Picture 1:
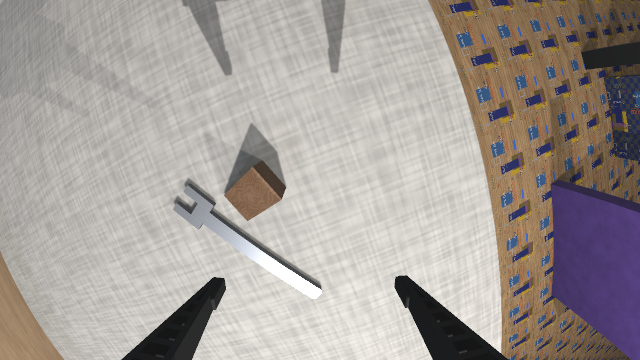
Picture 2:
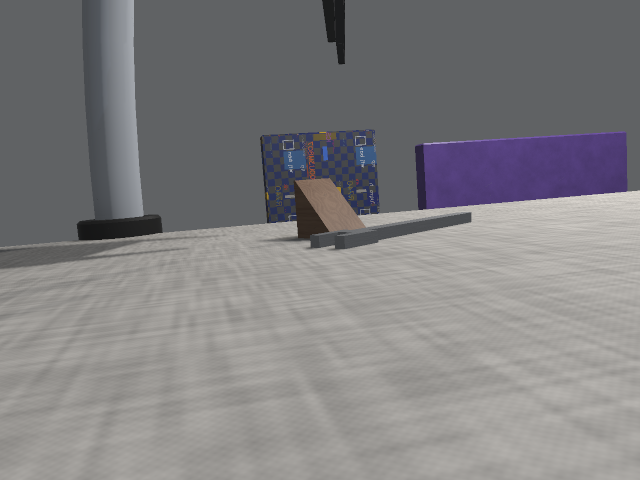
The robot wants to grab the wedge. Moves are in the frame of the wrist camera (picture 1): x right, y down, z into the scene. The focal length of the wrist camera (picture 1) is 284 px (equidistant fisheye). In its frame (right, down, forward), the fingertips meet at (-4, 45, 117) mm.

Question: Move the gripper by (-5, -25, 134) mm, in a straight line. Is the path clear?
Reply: No.

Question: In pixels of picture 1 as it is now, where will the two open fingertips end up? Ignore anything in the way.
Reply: (267, 203) and (351, 202)

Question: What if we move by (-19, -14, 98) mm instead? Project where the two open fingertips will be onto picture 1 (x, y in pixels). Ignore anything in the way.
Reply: (241, 220) and (338, 220)

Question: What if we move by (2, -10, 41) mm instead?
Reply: (250, 242) and (381, 241)
